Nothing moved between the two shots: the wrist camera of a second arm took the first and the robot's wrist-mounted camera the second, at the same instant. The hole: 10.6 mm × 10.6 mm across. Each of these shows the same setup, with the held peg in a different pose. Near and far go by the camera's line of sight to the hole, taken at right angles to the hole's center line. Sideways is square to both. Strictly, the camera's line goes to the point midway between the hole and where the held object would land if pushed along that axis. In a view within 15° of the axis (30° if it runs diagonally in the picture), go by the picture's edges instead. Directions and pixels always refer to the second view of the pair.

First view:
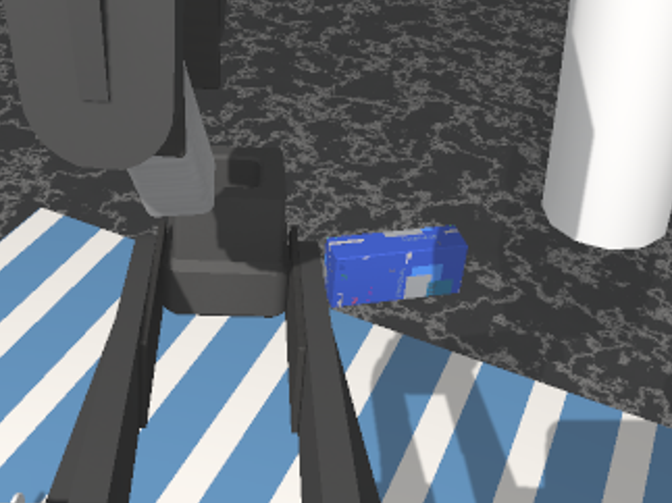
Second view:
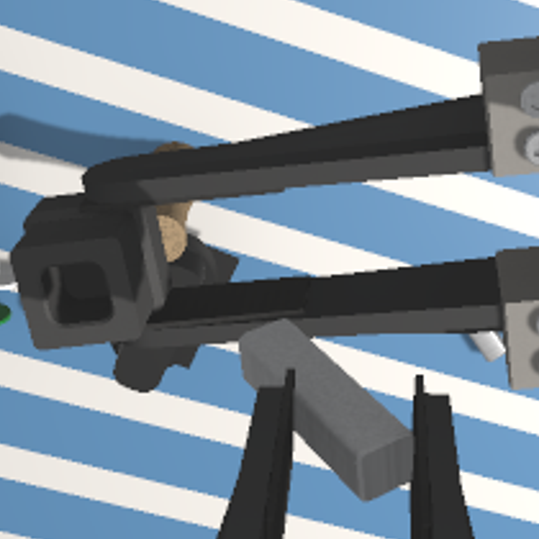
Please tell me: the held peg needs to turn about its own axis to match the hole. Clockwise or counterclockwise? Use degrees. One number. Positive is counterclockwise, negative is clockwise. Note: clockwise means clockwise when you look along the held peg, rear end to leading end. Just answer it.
1

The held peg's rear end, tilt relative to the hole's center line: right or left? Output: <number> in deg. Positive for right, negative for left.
33

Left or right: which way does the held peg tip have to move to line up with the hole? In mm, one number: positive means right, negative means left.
-31.6

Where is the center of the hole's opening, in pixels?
(75,295)

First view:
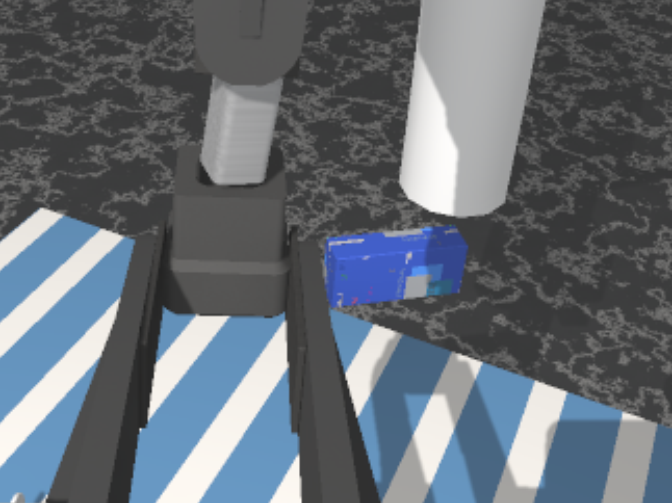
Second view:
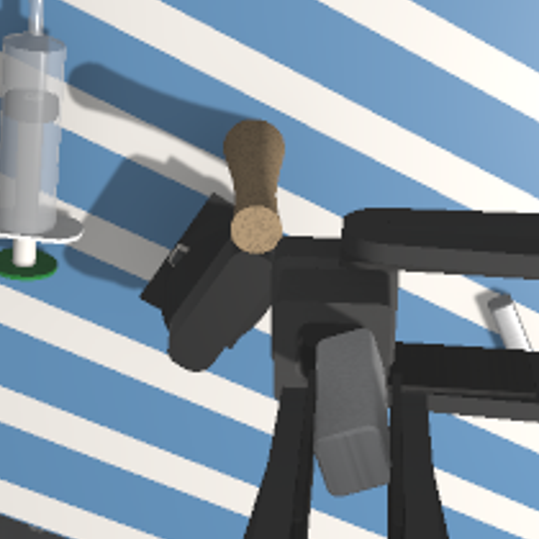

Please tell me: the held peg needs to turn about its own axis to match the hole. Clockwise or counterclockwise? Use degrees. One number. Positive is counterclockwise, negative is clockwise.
-19

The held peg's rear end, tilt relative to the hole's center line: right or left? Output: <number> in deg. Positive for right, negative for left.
1

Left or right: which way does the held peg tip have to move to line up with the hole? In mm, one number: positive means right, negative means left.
-3.1

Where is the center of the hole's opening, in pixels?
(331,354)

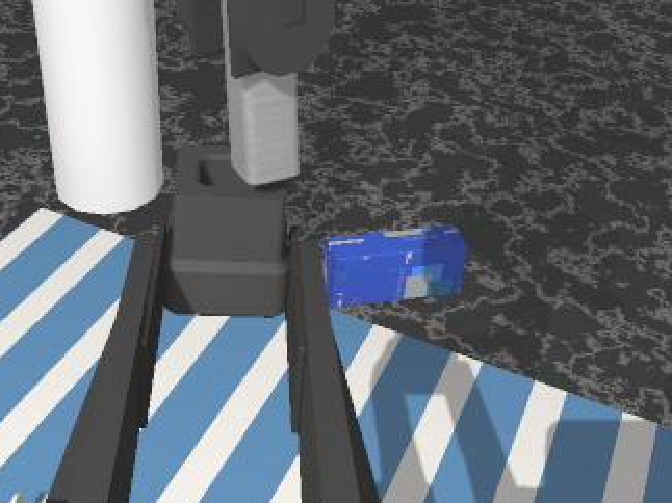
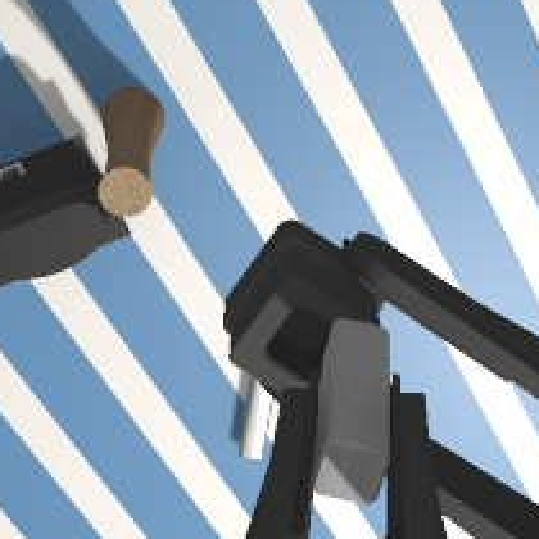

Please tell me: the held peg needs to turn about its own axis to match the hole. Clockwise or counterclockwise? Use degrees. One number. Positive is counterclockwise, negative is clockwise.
-21

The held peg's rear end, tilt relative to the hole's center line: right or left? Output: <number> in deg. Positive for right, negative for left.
-5

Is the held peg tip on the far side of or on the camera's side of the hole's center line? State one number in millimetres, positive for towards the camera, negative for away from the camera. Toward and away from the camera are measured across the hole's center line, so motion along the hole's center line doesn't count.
0.6

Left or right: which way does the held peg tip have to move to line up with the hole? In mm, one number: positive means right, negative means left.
-8.2

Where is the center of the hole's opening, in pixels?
(305,345)

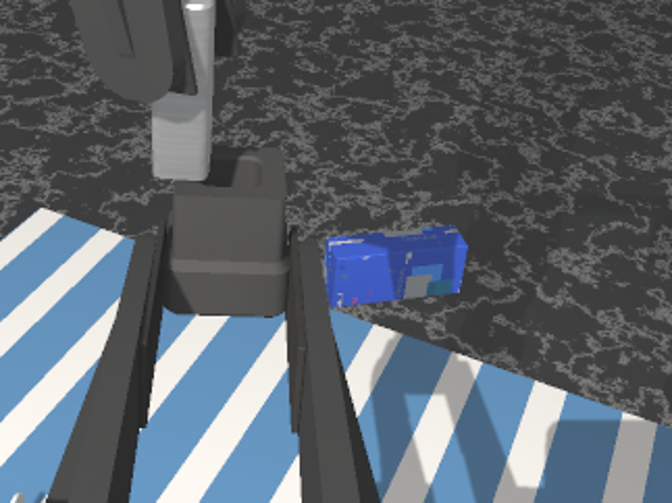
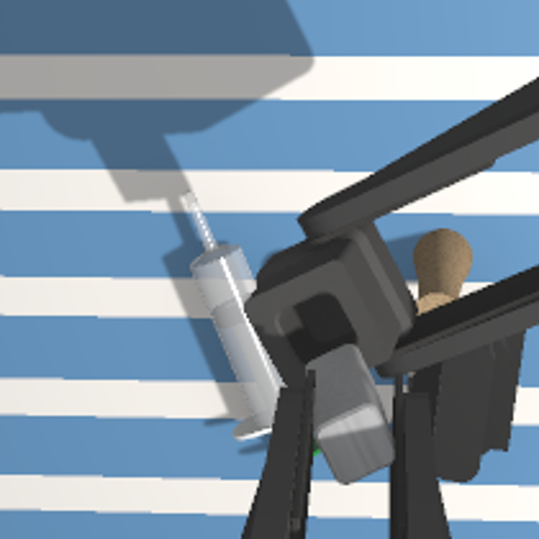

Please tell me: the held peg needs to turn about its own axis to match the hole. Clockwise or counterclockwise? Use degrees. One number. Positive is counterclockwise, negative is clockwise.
2

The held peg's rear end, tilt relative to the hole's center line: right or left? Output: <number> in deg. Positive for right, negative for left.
9

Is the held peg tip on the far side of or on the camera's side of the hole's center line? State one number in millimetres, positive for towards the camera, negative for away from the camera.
-4.5

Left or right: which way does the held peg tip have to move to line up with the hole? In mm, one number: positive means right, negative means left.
-7.0

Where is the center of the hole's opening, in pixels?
(316,331)

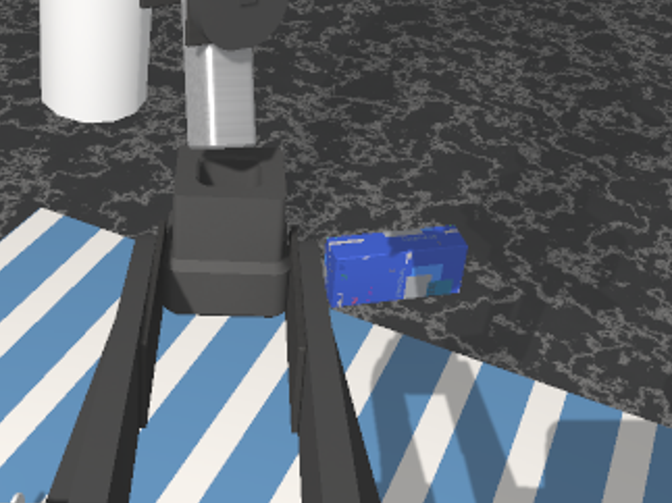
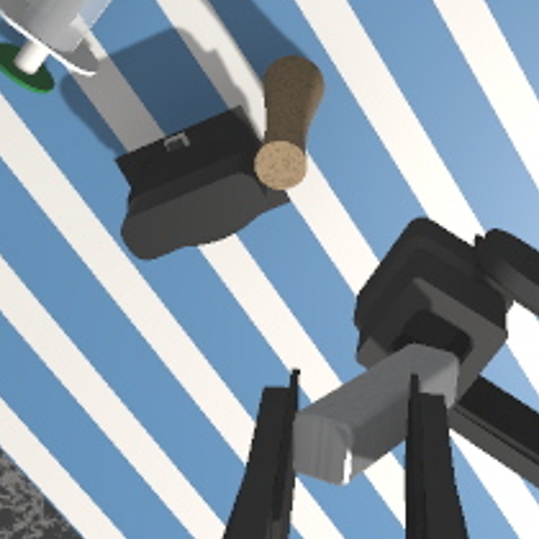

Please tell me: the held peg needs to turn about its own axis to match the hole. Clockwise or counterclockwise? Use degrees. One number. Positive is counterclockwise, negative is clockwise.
-30

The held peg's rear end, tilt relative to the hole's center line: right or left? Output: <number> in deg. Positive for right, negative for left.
-24

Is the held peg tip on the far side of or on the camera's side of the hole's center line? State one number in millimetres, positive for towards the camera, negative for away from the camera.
-2.1

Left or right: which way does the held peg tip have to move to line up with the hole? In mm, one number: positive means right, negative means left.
-0.3

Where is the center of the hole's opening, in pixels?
(431,347)
